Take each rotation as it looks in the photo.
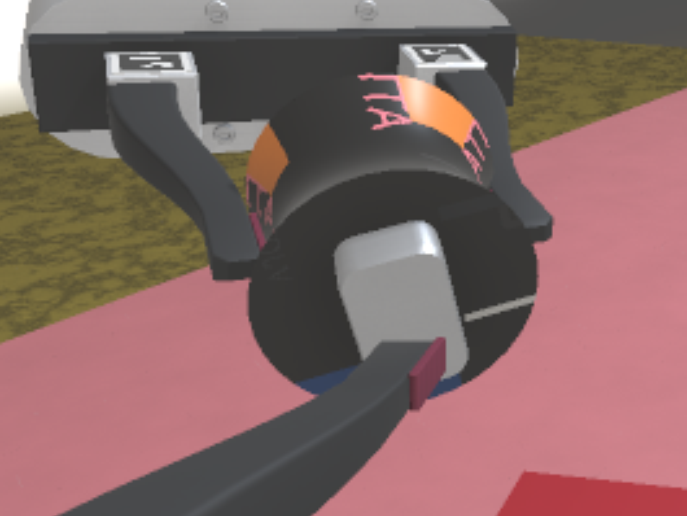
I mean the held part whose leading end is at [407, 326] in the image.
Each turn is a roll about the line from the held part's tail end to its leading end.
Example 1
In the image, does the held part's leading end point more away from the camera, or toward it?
Toward
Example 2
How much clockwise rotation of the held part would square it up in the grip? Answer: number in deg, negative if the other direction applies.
+15
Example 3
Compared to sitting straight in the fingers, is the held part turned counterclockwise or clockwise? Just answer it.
Counterclockwise
